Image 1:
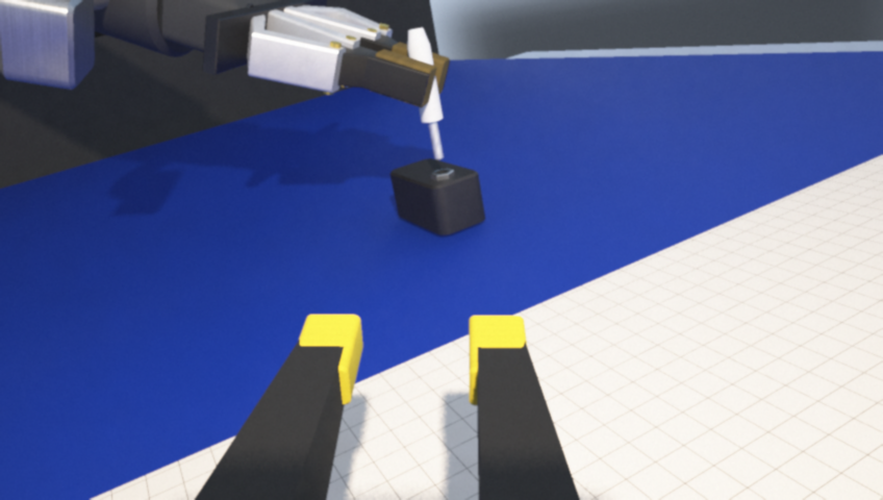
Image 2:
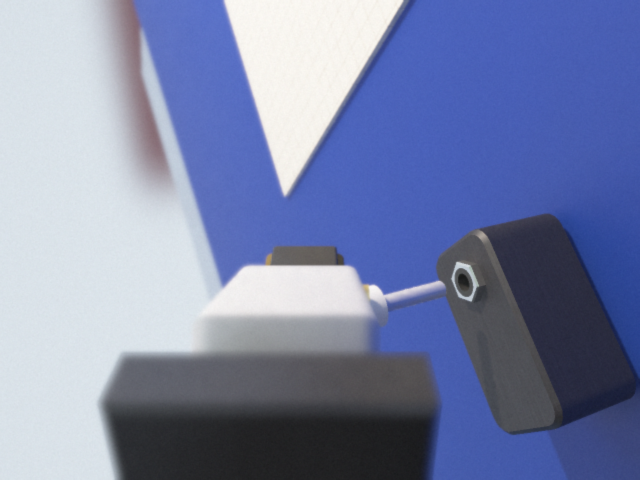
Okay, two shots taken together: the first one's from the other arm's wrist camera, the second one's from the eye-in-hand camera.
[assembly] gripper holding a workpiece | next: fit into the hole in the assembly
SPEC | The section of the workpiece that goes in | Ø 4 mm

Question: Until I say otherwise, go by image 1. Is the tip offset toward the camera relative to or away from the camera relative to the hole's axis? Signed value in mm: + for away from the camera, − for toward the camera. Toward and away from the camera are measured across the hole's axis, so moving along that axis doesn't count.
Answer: 0
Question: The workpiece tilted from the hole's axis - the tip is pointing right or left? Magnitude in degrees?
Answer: 0 degrees
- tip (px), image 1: (439, 158)
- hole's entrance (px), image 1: (442, 171)
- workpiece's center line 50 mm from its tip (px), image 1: (418, 45)
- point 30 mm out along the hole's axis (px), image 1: (430, 106)
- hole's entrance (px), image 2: (463, 282)
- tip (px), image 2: (443, 288)
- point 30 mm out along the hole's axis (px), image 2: (354, 311)
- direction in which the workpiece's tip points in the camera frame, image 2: [0.91, -0.19, 0.37]
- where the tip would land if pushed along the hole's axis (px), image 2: (464, 283)
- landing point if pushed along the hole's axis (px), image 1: (441, 171)
